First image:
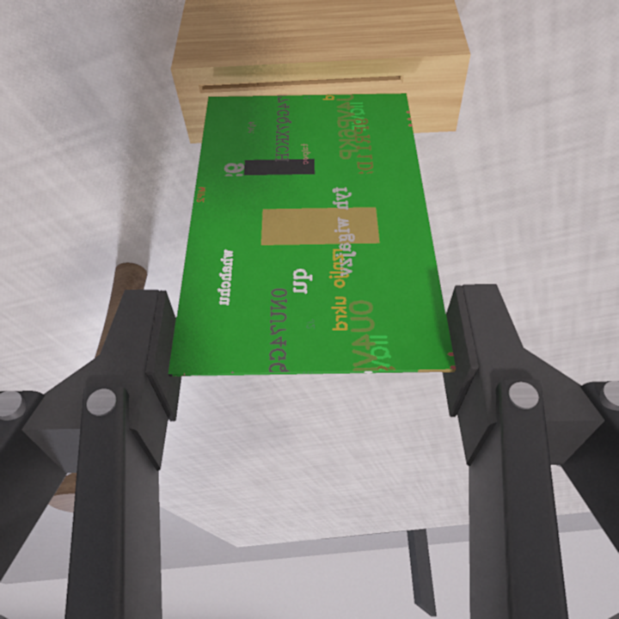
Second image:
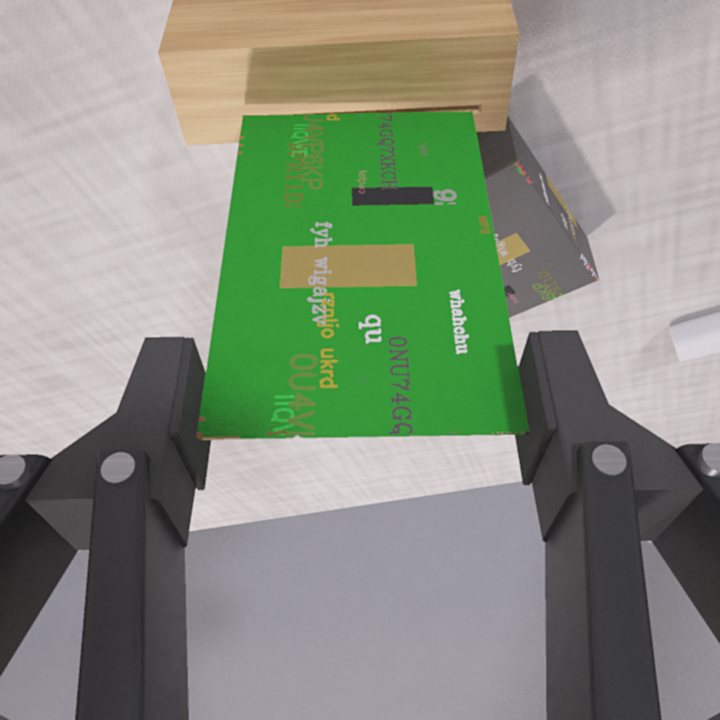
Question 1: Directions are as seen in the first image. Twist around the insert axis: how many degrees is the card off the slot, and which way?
2°, clockwise
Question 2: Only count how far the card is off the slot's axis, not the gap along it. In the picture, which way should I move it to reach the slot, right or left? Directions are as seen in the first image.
left
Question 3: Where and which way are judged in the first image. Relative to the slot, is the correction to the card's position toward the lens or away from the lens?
Toward the lens
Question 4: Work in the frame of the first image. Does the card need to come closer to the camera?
Yes.
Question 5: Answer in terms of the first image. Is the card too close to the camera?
No.
